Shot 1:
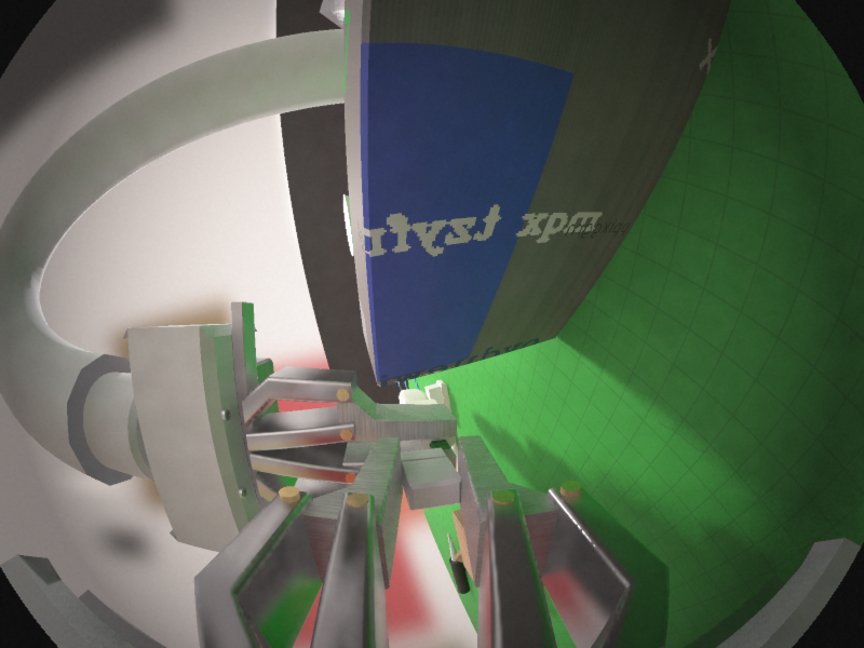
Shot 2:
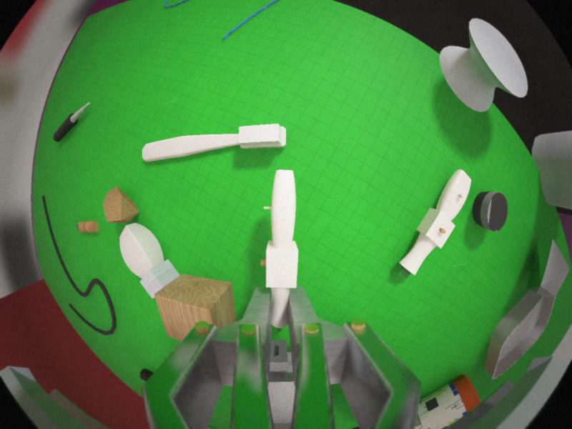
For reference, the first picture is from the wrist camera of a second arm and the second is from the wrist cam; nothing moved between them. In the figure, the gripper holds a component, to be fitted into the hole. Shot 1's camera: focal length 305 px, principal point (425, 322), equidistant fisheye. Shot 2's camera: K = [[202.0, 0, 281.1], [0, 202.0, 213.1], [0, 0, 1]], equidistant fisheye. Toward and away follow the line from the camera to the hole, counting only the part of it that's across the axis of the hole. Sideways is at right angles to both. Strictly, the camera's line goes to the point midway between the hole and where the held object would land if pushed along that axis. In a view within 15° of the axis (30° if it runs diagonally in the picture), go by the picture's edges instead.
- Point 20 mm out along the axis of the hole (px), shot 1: (411, 441)
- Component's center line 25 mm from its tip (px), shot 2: (280, 285)
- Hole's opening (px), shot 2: (276, 350)
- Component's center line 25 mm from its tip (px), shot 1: (427, 424)
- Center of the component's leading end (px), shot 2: (279, 327)
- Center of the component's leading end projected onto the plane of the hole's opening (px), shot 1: (447, 455)
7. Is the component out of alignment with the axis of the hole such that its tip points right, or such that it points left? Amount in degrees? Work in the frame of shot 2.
2° left
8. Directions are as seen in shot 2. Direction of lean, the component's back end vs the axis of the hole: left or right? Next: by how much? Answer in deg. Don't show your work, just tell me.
2° right
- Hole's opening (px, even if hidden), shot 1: (420, 461)
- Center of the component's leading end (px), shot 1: (442, 448)
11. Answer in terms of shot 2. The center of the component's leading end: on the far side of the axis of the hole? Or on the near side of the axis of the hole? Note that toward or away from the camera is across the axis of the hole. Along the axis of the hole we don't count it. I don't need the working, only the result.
Far side
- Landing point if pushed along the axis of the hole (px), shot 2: (279, 337)
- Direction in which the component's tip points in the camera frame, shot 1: [0.22, 0.06, -0.97]
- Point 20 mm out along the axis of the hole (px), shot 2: (275, 318)
